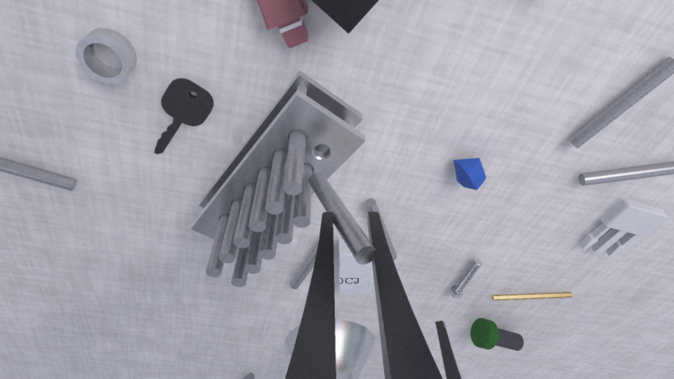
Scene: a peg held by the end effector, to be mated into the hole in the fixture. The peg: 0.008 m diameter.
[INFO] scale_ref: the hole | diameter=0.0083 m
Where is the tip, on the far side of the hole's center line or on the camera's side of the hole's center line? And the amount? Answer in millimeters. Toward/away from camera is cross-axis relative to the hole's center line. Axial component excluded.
0.2 mm to the far side
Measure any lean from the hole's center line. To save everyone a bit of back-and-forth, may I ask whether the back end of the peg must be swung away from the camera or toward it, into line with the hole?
Away
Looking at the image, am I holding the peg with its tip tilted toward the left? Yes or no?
Yes
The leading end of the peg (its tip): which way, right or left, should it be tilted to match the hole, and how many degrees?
Right, 18°
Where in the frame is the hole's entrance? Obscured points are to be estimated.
(321, 151)
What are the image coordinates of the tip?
(316, 179)
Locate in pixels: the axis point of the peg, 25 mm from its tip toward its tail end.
(334, 206)
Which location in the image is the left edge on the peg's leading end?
(308, 180)
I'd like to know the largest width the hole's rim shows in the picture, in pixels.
16
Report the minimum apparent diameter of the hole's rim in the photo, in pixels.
13
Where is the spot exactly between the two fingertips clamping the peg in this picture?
(350, 215)
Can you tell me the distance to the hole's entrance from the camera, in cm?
20.8 cm
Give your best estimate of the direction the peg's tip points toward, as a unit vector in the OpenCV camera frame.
[-0.34, -0.47, 0.82]
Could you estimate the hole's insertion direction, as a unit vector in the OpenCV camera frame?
[-0.02, -0.66, 0.75]
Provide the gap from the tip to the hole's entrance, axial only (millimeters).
22.2
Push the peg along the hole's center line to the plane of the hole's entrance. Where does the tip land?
(317, 152)
